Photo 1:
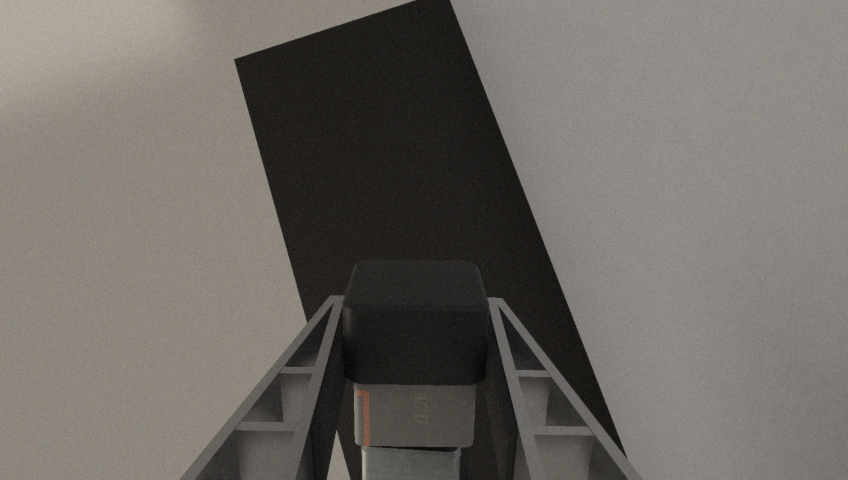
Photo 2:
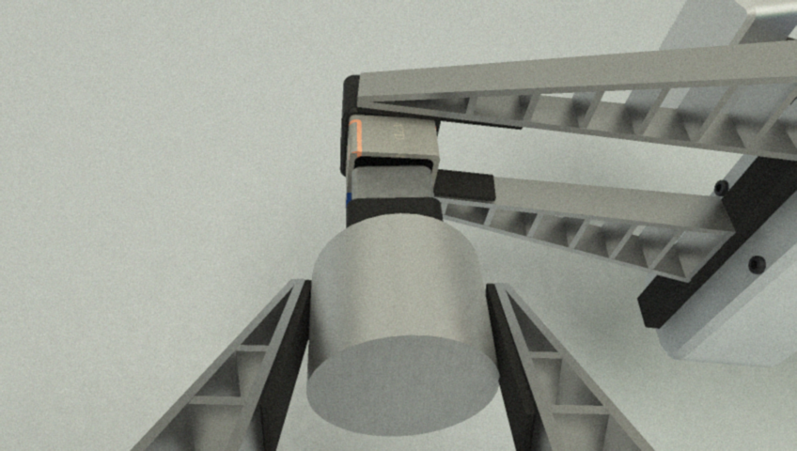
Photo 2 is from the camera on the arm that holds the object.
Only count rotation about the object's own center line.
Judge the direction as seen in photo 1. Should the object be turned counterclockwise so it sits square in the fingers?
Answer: no
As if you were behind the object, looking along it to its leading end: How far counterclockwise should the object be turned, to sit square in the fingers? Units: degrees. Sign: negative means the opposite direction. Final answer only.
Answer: 2
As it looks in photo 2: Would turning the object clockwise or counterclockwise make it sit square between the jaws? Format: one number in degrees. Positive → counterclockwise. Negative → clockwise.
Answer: 2
